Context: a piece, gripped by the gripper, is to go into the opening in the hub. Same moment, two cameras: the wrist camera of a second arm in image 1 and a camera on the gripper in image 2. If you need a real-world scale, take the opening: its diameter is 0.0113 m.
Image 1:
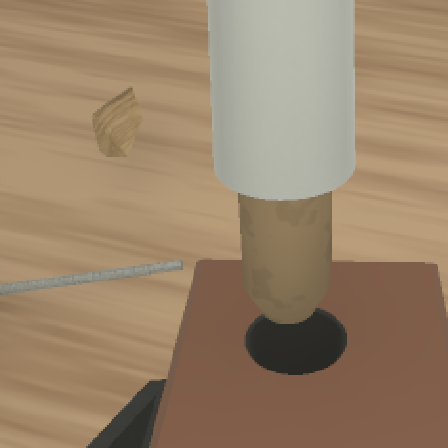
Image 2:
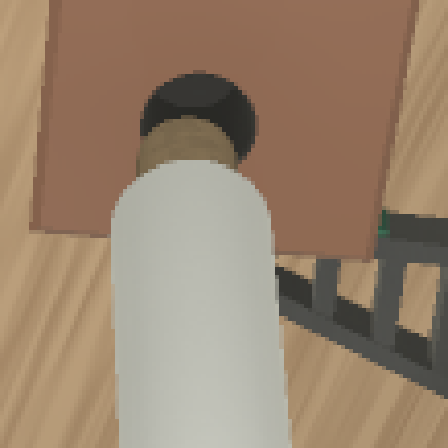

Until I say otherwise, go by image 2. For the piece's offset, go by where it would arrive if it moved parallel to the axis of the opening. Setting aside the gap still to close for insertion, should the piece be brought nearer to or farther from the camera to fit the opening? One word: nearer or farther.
nearer
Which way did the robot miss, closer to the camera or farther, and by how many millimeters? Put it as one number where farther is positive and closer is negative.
+1 mm
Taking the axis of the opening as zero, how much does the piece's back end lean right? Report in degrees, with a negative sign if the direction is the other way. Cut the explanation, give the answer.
0
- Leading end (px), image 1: (288, 305)
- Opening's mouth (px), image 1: (296, 338)
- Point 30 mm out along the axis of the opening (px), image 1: (291, 102)
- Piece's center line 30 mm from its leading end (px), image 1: (281, 61)
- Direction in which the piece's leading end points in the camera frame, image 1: [0.00, 0.86, 0.51]
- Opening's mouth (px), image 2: (198, 127)
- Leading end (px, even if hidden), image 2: (185, 148)
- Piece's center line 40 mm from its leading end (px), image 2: (199, 354)
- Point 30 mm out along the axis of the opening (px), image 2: (210, 264)
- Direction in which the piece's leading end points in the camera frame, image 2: [-0.06, -0.40, 0.92]
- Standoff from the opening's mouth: 4 mm
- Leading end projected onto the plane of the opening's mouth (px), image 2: (184, 134)
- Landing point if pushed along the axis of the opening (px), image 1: (288, 330)
